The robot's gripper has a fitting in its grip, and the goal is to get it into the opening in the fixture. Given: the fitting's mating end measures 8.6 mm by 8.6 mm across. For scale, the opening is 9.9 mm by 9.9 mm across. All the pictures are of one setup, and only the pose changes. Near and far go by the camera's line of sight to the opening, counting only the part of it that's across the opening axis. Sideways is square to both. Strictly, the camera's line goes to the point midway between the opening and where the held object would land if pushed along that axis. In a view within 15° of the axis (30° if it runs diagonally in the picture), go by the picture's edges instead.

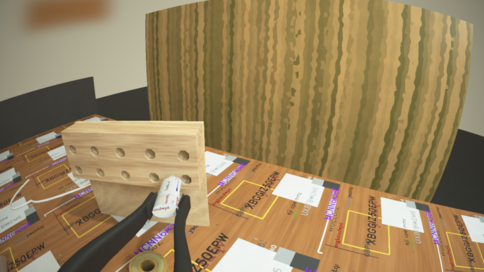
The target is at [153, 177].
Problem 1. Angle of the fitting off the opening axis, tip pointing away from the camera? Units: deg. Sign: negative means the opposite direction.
18
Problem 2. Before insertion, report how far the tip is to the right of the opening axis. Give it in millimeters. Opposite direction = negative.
15.7
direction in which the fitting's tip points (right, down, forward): [-0.22, -0.16, 0.96]

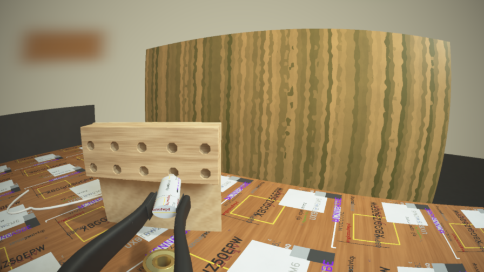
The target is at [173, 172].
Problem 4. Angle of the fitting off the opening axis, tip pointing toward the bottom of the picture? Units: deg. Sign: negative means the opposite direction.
0
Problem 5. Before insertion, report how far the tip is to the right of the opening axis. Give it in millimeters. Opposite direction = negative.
2.3
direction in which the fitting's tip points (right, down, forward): [-0.23, -0.19, 0.95]

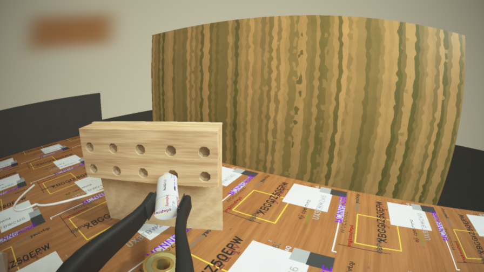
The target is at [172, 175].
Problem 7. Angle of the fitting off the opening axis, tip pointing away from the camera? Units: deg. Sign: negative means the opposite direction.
12
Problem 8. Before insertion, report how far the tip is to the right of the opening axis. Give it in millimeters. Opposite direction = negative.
-3.4
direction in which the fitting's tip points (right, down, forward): [-0.30, -0.23, 0.92]

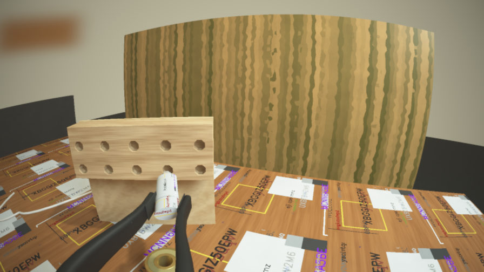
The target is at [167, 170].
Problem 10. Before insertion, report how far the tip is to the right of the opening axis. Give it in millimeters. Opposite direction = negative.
1.0
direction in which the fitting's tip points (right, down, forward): [-0.31, -0.27, 0.91]

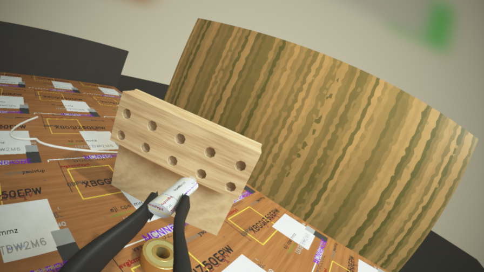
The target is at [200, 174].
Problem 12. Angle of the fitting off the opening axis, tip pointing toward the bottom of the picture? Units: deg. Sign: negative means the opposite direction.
5
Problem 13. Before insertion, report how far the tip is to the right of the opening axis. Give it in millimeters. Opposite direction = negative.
-3.5
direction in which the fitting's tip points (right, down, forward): [0.15, -0.15, 0.98]

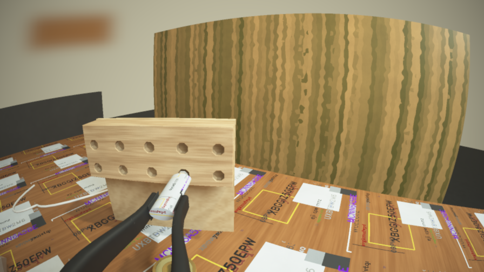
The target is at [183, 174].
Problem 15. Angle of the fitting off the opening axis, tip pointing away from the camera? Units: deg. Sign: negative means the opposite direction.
0
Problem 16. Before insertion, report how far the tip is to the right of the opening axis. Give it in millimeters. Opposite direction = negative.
0.0
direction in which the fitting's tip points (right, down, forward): [0.00, -0.28, 0.96]

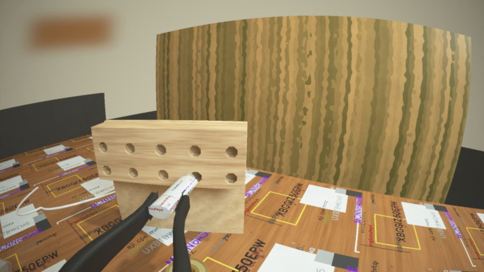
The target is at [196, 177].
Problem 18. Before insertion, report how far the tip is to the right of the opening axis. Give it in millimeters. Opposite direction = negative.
-3.7
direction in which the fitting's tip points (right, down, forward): [0.14, -0.21, 0.97]

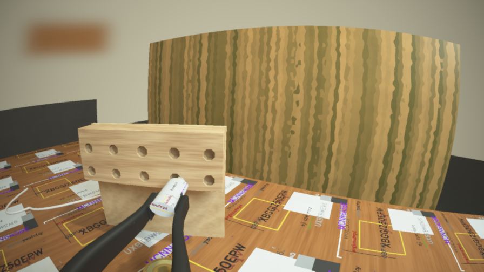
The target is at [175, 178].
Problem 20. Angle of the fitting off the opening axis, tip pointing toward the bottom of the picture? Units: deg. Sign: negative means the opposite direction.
6
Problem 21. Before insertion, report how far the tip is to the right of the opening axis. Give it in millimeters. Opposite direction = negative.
5.2
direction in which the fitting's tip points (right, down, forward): [-0.07, -0.12, 0.99]
